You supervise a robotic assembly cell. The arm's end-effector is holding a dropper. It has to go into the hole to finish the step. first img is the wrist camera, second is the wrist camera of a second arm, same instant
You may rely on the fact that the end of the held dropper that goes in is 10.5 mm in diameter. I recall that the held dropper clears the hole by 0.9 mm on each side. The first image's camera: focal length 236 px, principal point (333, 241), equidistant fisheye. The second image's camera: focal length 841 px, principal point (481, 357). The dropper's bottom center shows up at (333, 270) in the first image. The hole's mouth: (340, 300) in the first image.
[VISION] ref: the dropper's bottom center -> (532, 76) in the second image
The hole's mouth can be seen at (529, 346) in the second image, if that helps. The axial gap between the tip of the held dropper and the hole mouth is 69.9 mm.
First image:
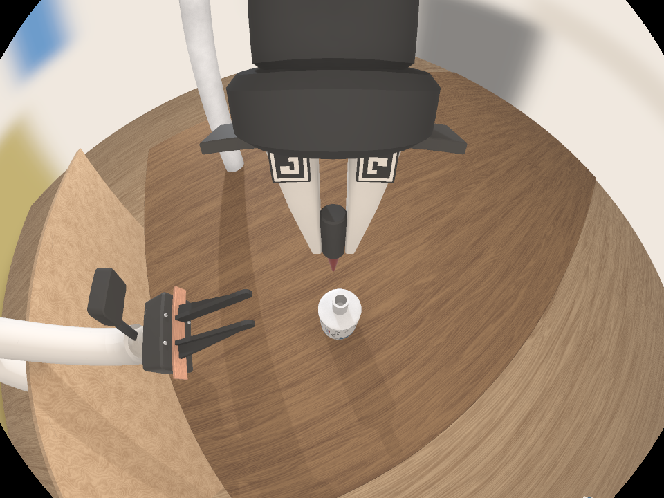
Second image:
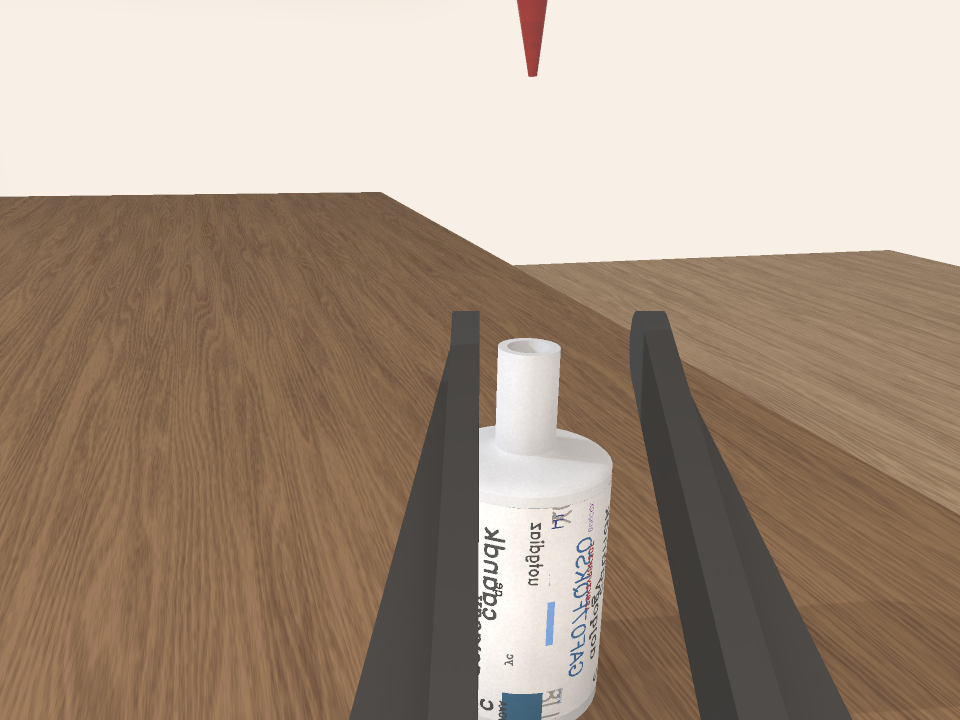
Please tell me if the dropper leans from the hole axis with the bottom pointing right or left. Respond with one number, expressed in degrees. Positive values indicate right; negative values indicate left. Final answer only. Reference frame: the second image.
3
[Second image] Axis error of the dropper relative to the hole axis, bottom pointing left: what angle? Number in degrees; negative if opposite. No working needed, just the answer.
-3
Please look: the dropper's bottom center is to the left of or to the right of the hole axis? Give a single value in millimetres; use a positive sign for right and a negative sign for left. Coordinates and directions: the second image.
-2
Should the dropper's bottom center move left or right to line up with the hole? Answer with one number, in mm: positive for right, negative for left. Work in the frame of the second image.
2
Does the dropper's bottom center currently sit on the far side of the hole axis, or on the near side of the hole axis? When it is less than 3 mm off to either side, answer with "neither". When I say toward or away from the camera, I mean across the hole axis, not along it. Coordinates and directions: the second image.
near side
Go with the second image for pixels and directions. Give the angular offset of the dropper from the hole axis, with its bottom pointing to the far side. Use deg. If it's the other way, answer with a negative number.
0
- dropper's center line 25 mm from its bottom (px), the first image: (333, 252)
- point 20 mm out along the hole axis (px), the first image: (341, 293)
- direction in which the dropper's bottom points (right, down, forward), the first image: [0.00, 0.57, 0.82]
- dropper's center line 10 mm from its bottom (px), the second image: (532, 32)
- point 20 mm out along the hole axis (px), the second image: (532, 274)
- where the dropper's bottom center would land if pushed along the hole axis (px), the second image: (521, 354)
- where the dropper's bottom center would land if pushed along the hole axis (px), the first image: (333, 299)
